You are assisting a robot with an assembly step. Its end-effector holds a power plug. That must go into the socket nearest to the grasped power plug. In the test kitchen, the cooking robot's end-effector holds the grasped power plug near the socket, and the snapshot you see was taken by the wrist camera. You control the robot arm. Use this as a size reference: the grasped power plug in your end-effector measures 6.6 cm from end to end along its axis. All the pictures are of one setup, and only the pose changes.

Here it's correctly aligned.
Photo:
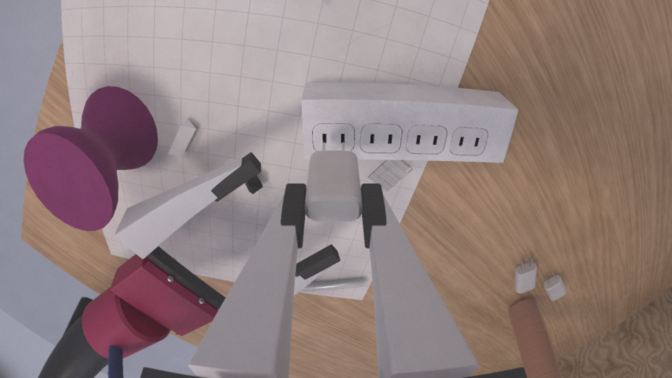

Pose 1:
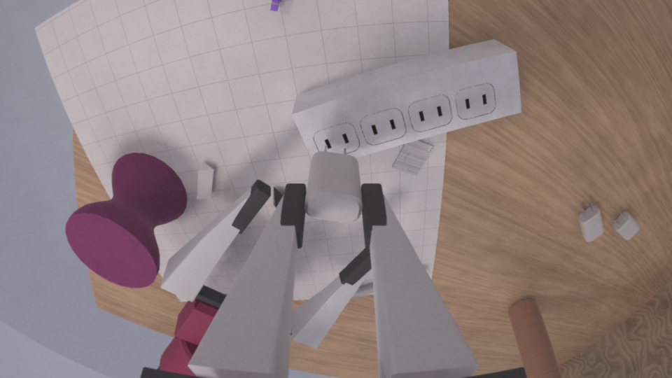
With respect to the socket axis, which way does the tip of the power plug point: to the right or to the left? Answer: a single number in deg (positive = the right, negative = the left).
1
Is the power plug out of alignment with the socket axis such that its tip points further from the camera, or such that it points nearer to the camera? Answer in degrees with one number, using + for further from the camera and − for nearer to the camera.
4
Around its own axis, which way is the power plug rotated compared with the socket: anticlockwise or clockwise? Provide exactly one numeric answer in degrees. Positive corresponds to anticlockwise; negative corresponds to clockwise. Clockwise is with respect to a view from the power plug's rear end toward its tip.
-29
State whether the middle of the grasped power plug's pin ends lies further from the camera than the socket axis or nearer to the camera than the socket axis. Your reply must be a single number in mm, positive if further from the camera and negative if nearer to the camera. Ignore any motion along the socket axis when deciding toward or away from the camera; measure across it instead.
3.5
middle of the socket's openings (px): [336, 141]
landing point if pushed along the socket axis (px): [334, 145]
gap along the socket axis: 6.5 mm

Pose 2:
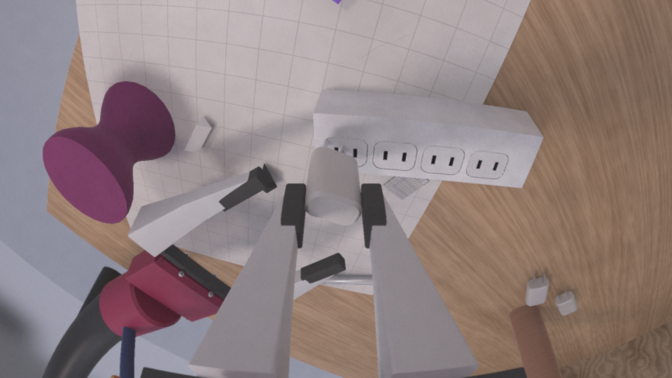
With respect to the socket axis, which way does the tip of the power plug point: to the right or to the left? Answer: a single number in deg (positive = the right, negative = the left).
-6
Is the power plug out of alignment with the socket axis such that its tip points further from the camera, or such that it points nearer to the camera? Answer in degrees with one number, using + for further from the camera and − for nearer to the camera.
6
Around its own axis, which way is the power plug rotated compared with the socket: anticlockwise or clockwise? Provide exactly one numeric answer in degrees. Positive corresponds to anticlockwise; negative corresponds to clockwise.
-23
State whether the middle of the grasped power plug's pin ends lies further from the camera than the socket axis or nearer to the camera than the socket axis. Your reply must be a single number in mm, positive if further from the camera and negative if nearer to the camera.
-3.9
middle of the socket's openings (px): [345, 152]
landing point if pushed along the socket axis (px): [333, 145]
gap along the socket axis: 1.0 mm

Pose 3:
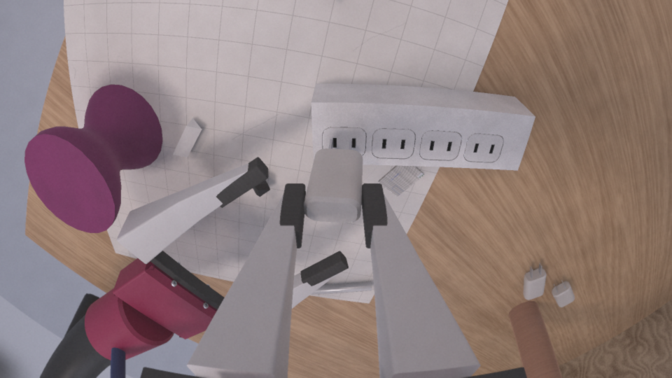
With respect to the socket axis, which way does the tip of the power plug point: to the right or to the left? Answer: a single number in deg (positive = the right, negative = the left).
3
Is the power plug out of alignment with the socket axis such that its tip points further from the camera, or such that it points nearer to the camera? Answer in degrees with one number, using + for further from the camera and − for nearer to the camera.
-2
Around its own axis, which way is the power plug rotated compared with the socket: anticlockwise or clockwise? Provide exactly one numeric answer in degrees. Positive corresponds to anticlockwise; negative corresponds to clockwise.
0
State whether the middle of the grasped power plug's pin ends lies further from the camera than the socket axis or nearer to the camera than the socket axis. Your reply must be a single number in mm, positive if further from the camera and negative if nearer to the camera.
-0.8
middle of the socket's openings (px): [344, 142]
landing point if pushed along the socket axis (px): [341, 141]
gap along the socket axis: 2.0 mm

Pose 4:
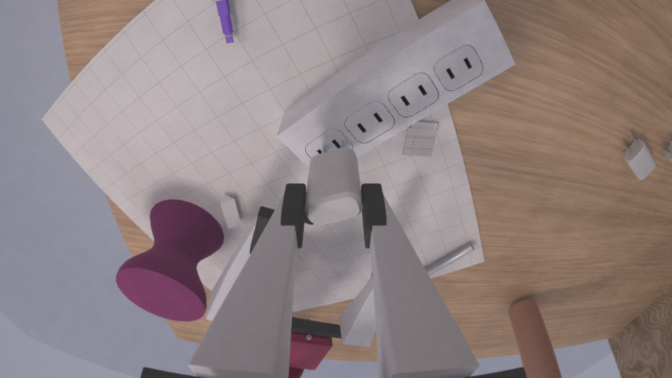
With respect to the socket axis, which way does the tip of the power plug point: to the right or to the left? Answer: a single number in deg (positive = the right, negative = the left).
-1
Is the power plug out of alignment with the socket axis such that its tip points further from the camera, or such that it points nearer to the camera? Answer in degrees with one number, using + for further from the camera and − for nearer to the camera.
3
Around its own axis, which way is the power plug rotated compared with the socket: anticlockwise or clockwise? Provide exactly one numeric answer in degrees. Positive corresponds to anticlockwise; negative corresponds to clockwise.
-20
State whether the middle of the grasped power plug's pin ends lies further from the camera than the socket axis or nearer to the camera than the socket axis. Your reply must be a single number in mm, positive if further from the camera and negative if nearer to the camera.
-2.6
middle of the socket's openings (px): [328, 148]
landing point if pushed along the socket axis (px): [333, 145]
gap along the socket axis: 0.5 mm

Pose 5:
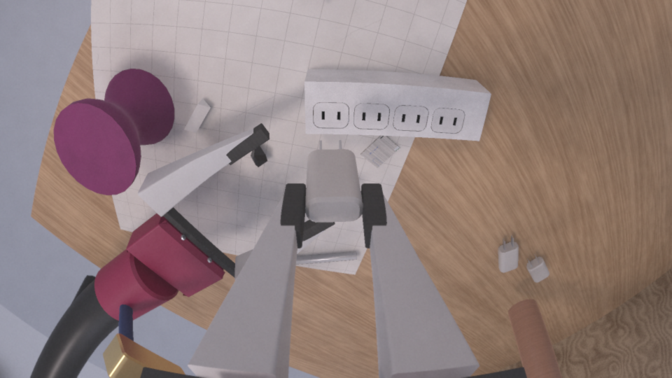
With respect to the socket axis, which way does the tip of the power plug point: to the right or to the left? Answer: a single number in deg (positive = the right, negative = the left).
-2
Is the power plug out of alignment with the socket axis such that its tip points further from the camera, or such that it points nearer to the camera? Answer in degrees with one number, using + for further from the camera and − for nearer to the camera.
-2
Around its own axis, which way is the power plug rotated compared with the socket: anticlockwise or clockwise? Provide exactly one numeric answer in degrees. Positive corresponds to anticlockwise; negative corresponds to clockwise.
1
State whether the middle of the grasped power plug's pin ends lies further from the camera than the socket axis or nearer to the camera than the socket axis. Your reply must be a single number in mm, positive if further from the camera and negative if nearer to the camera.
-4.6
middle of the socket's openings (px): [331, 115]
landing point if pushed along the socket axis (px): [331, 110]
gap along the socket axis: 55.9 mm

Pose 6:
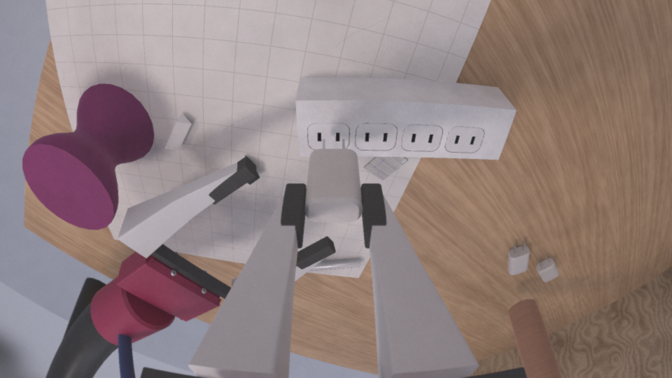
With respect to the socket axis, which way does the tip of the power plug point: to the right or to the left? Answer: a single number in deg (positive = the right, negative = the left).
0
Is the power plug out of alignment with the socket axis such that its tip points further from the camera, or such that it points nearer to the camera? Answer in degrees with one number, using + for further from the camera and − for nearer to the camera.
4
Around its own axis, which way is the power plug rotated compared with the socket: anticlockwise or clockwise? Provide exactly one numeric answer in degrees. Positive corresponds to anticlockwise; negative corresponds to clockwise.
0
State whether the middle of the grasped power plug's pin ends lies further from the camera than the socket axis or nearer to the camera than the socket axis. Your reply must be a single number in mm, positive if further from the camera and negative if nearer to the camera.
-3.5
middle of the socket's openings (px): [328, 137]
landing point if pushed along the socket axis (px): [333, 132]
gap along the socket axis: 11.3 mm
